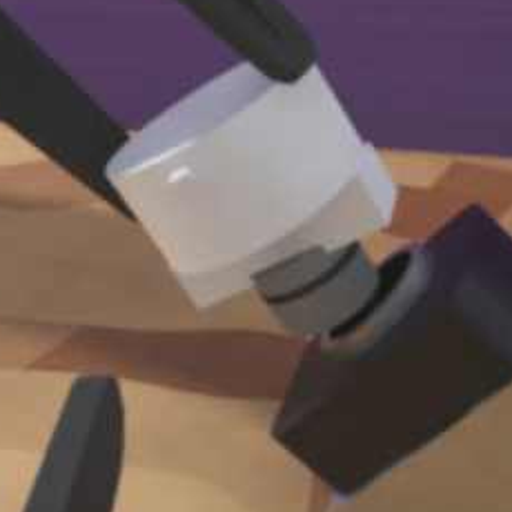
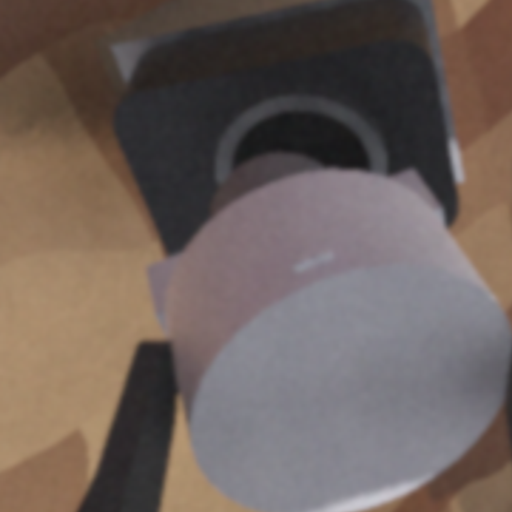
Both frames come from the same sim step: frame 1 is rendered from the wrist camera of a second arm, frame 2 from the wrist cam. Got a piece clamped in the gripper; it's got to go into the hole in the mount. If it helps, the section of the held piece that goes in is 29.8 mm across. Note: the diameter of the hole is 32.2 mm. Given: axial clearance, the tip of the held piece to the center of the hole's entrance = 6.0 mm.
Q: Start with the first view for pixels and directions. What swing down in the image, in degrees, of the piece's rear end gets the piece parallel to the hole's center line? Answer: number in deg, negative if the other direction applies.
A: 13
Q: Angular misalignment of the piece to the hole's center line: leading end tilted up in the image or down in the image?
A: down
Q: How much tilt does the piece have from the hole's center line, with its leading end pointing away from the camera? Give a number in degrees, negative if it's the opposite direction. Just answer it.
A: 11
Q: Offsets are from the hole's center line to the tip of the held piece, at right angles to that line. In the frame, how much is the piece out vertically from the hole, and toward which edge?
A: 8 mm, toward the bottom edge
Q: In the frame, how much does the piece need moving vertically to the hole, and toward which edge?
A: 8 mm, toward the top edge
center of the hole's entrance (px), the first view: (369, 294)
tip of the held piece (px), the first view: (332, 302)
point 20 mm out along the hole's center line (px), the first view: (316, 245)
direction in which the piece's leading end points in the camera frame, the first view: [0.50, 0.79, 0.36]
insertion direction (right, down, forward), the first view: [0.72, 0.67, 0.20]
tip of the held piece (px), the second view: (273, 207)
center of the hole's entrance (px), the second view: (301, 172)
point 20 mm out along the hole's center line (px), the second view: (298, 223)
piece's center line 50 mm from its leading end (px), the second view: (337, 353)
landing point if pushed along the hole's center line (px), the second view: (275, 193)
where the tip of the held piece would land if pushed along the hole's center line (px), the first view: (348, 317)
